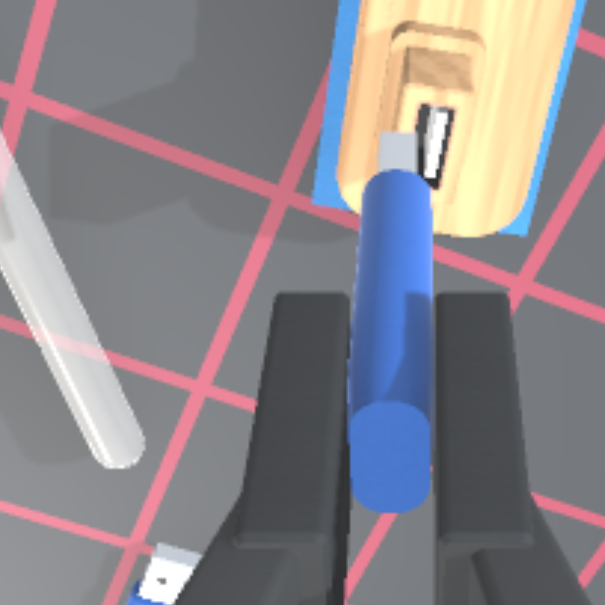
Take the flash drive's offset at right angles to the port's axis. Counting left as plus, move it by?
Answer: -3.9 mm
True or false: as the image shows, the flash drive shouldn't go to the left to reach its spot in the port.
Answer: True
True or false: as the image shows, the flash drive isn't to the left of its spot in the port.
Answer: False
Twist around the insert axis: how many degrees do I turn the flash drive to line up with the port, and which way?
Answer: 9.6°, clockwise
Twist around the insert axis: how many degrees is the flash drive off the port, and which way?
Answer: 9.6°, counterclockwise
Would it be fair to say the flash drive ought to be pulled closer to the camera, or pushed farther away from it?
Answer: pushed
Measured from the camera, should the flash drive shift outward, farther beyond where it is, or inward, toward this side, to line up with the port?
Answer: Outward
